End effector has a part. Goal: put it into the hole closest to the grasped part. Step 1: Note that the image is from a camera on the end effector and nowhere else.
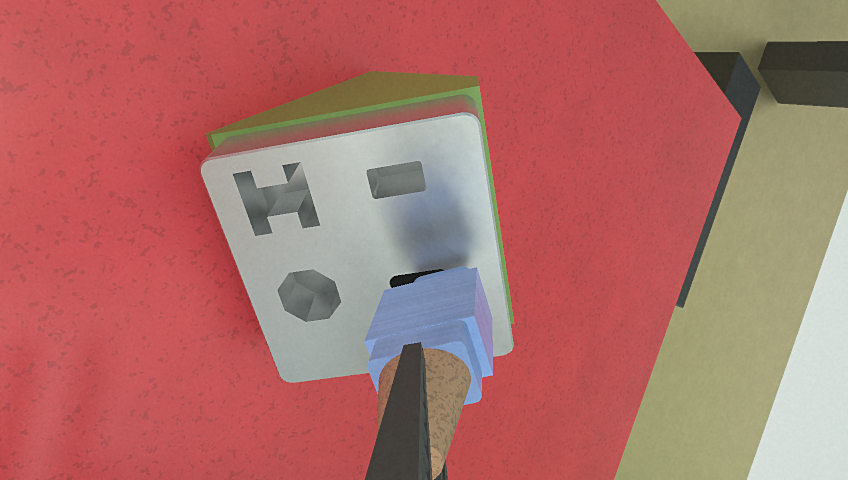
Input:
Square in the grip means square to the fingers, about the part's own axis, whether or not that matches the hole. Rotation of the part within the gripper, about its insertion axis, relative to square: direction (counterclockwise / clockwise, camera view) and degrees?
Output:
counterclockwise, 6.5°

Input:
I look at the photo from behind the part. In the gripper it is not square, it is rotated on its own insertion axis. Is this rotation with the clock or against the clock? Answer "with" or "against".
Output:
against

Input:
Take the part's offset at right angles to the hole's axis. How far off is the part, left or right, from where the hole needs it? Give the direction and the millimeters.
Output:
8.5 mm right

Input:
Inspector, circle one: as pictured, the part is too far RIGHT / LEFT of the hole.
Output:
Right

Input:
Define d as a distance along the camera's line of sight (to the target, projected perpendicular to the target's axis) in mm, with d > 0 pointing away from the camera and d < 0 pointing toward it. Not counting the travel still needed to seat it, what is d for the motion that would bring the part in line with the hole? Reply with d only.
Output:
3.7

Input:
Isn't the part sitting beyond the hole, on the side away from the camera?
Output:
No

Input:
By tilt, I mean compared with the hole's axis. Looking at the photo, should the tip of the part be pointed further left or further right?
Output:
It should be pointed further left.

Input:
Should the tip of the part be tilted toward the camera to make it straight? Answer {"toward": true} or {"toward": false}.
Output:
{"toward": true}

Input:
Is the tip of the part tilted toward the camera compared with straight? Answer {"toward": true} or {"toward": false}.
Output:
{"toward": false}

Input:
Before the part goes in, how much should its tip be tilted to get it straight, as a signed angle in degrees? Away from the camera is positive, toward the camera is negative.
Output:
-7.5°

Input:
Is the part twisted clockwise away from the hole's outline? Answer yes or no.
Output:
No

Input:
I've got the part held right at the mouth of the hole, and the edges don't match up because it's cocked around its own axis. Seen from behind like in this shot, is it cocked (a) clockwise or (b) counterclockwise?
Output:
b

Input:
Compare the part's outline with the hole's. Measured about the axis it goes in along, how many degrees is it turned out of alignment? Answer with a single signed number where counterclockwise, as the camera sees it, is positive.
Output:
+7.2 degrees
